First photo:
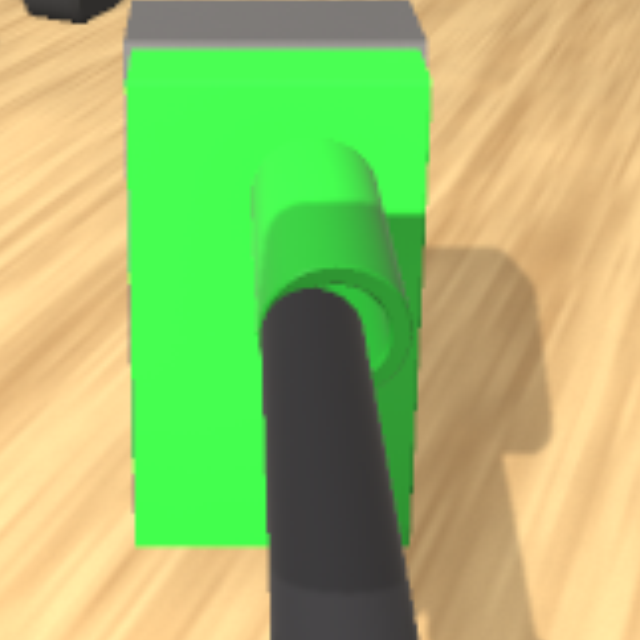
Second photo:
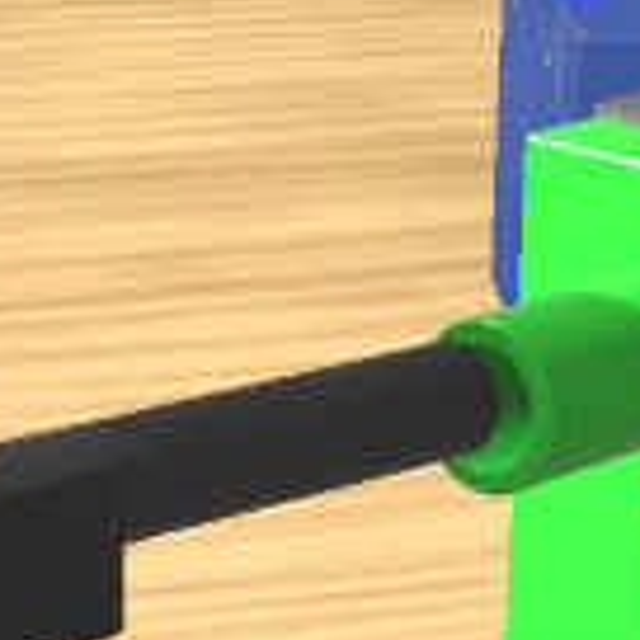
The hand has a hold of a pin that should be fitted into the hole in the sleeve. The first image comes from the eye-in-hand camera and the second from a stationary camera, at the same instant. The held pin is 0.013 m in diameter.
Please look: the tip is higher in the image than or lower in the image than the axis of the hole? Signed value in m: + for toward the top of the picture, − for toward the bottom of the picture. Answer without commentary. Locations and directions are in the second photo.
0.002

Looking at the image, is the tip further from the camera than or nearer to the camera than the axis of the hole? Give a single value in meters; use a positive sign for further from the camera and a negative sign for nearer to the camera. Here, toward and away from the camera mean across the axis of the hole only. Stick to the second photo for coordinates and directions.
0.002

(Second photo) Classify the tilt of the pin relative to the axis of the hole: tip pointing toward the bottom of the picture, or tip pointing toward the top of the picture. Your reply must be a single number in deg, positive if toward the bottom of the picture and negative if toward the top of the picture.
2

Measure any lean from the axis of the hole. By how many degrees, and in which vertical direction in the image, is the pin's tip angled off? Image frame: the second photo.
2° down

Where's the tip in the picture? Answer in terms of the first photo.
(312, 334)

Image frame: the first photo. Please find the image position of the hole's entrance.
(335, 334)

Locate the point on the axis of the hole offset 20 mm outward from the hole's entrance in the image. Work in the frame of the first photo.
(349, 427)

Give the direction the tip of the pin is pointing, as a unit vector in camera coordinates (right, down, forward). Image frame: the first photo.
[0.01, -0.26, 0.97]

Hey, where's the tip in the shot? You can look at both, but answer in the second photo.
(454, 398)

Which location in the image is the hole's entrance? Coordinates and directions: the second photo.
(482, 408)

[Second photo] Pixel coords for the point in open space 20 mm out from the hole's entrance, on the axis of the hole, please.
(362, 445)

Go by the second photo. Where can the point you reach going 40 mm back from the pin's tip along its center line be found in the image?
(202, 460)

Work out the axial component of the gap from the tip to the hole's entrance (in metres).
0.001 m

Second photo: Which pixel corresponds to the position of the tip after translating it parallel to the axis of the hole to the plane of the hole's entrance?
(461, 395)

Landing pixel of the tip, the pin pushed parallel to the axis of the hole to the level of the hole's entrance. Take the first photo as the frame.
(311, 329)
